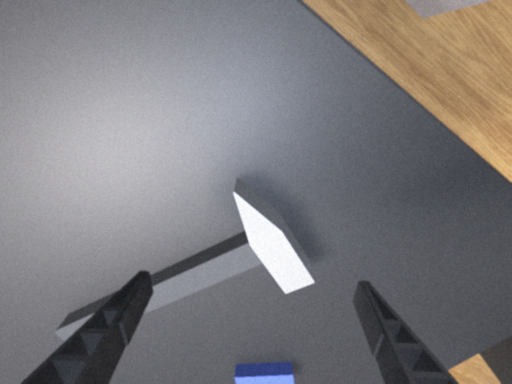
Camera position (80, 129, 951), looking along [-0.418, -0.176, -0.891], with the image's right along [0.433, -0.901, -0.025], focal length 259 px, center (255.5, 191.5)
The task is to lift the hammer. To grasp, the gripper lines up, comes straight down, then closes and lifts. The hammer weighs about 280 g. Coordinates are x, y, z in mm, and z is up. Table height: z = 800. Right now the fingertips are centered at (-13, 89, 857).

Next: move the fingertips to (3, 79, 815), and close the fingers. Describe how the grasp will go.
It's held firmly, and lifts cleanly.
